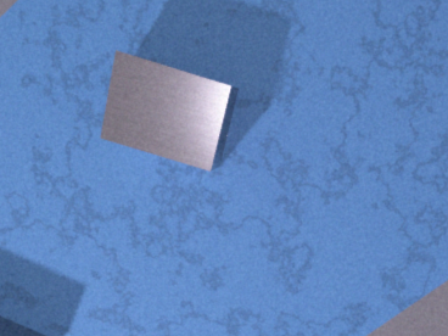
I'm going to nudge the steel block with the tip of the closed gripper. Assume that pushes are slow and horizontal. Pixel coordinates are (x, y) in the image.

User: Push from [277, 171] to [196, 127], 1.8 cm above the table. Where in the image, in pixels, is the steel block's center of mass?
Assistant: [171, 112]

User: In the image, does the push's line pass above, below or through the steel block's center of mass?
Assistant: Through it

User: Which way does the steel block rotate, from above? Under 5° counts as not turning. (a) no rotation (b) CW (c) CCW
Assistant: a
